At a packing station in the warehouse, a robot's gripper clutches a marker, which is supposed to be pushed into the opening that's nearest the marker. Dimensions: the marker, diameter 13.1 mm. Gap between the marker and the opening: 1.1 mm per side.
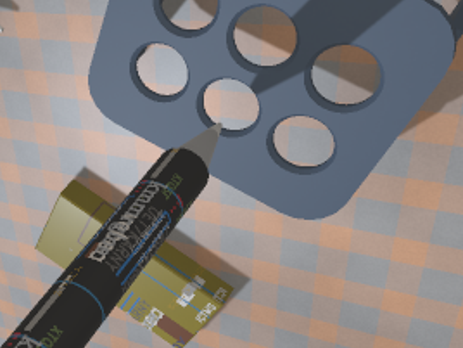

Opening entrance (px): [227, 108]
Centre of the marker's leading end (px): [219, 124]
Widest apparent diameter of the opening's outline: 59 px
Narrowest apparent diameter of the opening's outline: 51 px
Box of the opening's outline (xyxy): [200, 81, 257, 133]
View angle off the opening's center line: 36°
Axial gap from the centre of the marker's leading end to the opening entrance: 0.0067 m
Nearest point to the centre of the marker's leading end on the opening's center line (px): [217, 121]
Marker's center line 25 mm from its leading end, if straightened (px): [177, 177]
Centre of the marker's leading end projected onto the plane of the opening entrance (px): [230, 111]
